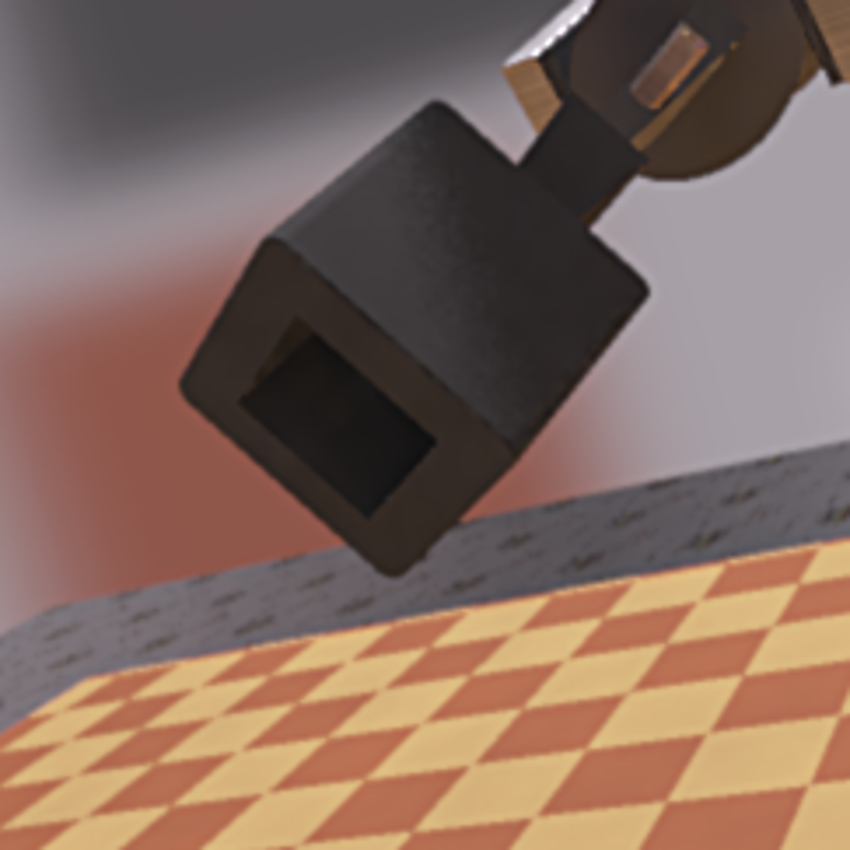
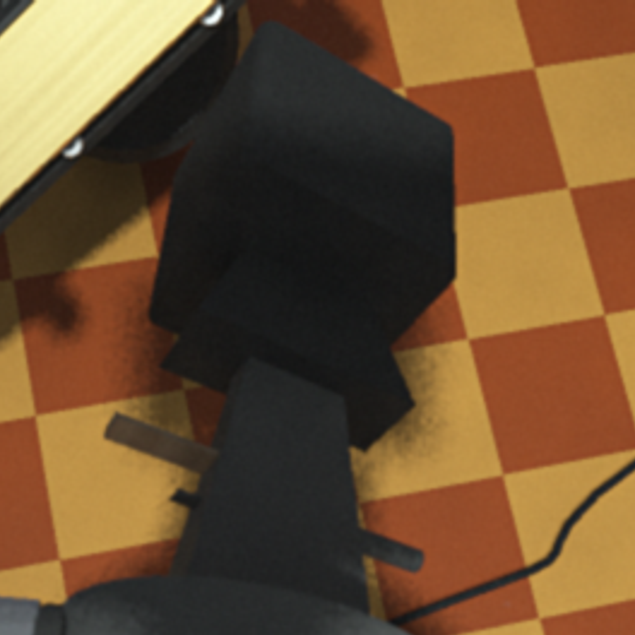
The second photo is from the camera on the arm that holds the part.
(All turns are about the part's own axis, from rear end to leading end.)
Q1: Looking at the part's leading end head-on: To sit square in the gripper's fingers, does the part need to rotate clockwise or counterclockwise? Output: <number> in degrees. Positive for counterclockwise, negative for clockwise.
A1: -25.7
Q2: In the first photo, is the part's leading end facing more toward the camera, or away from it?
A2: Toward
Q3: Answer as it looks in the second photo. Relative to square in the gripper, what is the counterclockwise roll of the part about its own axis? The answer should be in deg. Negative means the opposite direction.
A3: -25.7
